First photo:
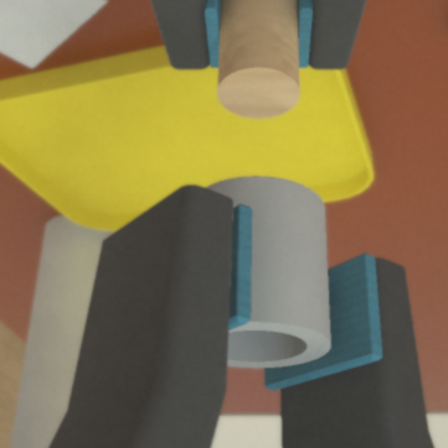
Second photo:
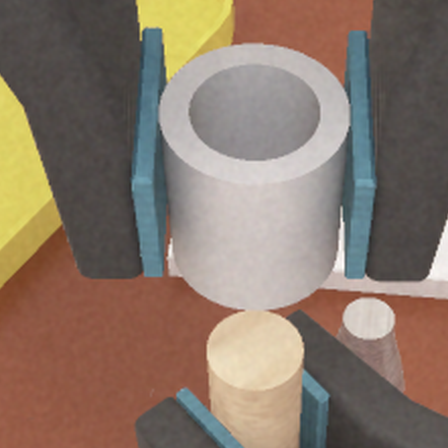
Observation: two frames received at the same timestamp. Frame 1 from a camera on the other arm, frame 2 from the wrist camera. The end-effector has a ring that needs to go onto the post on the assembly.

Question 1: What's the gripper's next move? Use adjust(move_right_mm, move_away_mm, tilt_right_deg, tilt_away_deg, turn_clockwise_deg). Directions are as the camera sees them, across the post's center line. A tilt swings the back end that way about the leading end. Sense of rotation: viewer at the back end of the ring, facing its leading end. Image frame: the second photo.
adjust(-0.2, 0.0, 0, 0, 0)

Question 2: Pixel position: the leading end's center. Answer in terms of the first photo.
(256, 210)

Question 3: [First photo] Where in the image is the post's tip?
(258, 94)

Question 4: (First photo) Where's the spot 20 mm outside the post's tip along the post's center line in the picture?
(257, 200)

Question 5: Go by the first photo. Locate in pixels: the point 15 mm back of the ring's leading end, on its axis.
(255, 304)

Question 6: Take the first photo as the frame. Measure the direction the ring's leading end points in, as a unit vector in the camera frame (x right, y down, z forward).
[0.00, -0.88, 0.48]

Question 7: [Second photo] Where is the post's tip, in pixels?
(255, 349)

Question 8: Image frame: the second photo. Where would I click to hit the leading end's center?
(255, 244)

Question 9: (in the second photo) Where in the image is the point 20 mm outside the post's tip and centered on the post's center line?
(253, 254)

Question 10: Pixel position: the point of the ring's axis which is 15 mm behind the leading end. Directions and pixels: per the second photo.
(255, 154)

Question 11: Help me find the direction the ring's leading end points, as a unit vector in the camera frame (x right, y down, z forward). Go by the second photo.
[-0.02, 0.45, 0.89]

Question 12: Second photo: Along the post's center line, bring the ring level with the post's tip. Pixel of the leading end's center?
(256, 349)

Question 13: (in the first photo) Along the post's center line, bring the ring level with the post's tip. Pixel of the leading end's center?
(257, 93)
